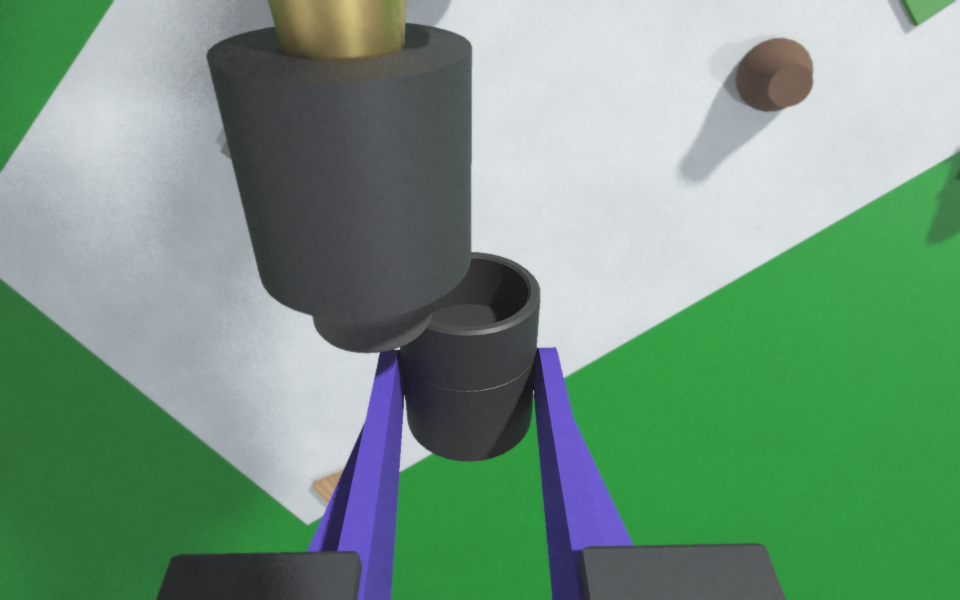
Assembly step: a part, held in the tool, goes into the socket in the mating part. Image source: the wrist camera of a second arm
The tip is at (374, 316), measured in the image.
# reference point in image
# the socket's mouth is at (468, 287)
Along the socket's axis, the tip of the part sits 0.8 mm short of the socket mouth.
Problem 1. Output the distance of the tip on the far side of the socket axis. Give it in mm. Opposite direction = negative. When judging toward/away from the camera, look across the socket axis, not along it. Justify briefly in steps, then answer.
Tip at (374, 316), socket at (468, 287)
Gap along the axis ≈ 0.8 mm
Pushed straight in, it lands at (375, 322)
Its miss has a component of 28.3 px toward the camera
Scale that way ≈ 4.48 px/mm
Offset = 28.3 / 4.48 = 6.3 mm
Final answer: -6.3
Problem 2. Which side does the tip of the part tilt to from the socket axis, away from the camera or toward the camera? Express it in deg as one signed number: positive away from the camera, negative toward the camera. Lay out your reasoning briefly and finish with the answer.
If it were straight, the part would be seen about 54° from end-on
It's seen about 53° from end-on
Its tail end leans 54 - 53 = 1° toward the camera, so its tip points away from the camera
Final answer: 1
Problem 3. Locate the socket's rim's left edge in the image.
(407, 291)
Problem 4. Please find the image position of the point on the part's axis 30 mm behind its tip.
(345, 64)
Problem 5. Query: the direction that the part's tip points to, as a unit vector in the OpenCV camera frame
[-0.01, 0.81, 0.58]
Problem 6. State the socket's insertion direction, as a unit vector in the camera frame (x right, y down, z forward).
[0.00, 0.82, 0.58]
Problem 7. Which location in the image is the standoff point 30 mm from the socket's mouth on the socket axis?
(465, 53)
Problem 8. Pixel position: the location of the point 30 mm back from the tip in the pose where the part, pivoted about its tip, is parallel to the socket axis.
(342, 64)
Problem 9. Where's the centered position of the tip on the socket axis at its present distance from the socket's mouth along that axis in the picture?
(467, 282)
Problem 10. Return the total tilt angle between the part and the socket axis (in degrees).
1 degree
